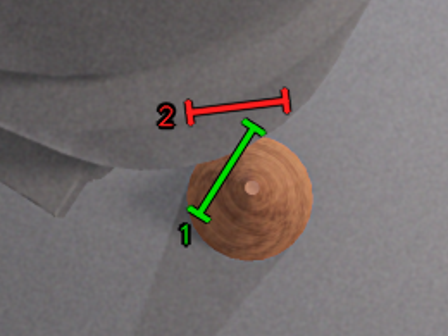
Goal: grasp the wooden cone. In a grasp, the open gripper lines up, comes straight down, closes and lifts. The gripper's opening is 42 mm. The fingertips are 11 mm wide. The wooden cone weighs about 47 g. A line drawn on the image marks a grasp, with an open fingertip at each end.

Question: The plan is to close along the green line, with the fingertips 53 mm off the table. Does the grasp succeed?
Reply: No
